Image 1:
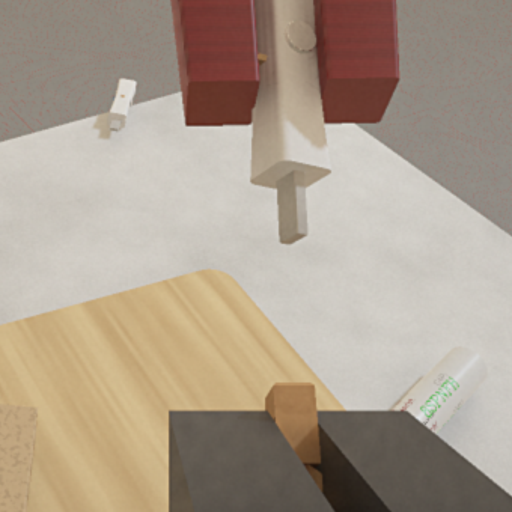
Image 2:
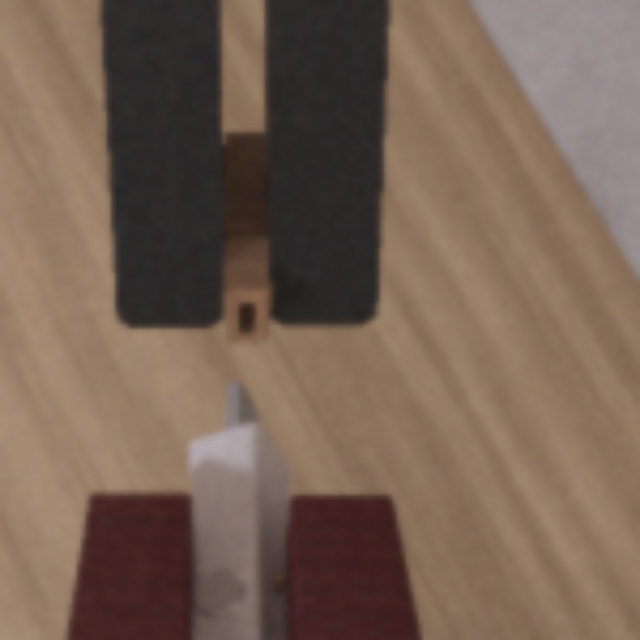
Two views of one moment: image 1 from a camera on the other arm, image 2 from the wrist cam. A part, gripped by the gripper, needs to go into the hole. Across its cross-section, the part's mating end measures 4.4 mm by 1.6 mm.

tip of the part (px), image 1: [293, 239]
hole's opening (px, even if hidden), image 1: [288, 388]
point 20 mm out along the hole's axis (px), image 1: [278, 240]
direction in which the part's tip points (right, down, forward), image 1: [-0.02, 0.91, -0.41]
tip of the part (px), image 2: [241, 395]
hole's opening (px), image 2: [247, 319]
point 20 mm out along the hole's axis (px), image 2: [250, 449]
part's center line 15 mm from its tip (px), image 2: [240, 508]
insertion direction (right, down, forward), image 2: [0.01, -0.78, 0.63]
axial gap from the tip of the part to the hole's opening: 18.0 mm
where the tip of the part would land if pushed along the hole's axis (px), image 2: [239, 279]
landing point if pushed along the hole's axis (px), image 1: [303, 378]

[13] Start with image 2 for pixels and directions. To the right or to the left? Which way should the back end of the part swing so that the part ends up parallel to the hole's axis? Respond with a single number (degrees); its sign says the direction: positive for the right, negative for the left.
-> 1.1

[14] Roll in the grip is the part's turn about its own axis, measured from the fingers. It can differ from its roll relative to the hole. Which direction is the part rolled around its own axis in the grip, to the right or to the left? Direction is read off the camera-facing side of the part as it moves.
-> left

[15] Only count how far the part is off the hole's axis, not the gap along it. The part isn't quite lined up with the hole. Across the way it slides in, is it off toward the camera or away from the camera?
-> toward

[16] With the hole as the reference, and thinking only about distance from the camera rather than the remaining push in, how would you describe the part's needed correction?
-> Further from the camera

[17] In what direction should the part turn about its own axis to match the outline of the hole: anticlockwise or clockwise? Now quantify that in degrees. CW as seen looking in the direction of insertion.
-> Unclear from this view: probably between 47.0° clockwise and 11.0° clockwise. I'd look again from closer, or from another side.

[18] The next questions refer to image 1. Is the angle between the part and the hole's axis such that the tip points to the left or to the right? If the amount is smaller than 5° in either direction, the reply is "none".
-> none

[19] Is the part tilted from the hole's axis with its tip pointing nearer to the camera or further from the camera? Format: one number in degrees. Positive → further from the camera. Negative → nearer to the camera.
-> -0.5
